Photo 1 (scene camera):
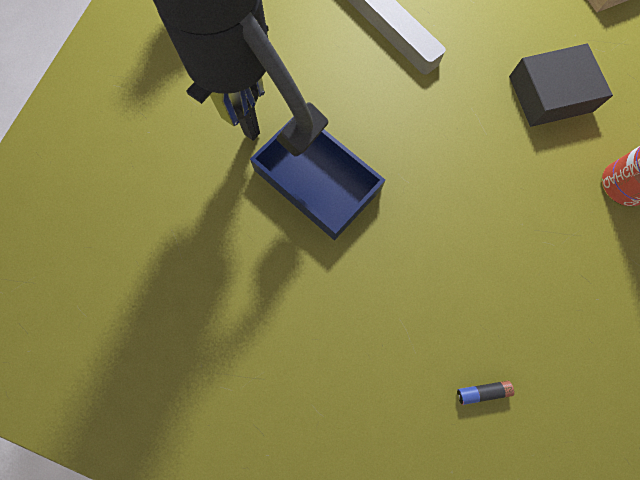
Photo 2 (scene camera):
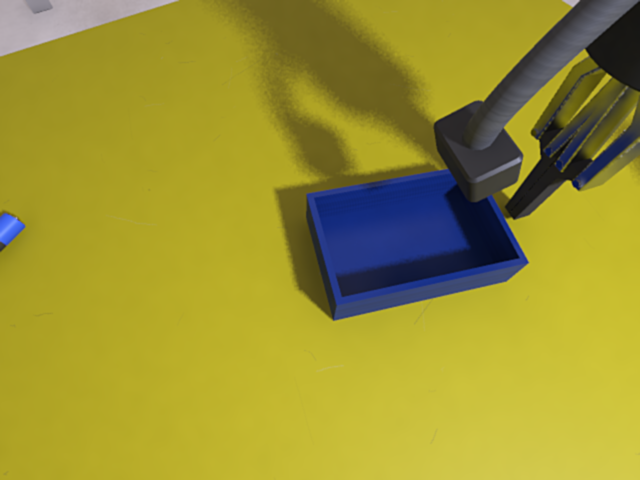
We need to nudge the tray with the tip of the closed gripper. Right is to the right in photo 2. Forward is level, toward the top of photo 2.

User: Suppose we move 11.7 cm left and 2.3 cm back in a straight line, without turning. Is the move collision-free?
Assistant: No.
